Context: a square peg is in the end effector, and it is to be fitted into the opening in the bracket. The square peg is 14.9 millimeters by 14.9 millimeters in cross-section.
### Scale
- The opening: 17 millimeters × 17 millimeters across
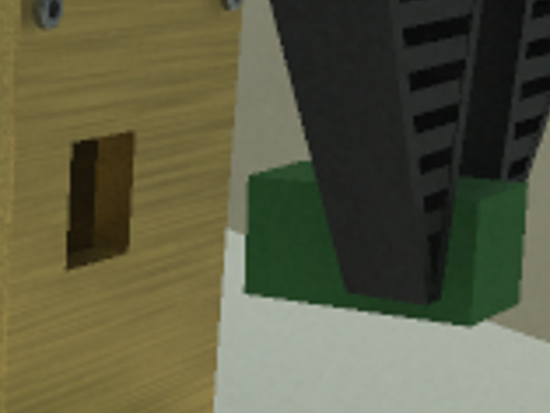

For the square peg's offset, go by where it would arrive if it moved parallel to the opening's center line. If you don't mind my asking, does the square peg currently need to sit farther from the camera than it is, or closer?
farther

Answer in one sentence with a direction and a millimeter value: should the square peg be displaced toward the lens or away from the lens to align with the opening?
It should be displaced 2 mm away from the lens.

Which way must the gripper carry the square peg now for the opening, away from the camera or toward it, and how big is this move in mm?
Away from the camera, 2 mm.

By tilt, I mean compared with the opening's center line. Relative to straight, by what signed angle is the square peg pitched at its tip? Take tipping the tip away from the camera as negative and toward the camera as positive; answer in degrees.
-3°

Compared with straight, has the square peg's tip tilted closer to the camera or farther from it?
Farther from the camera.
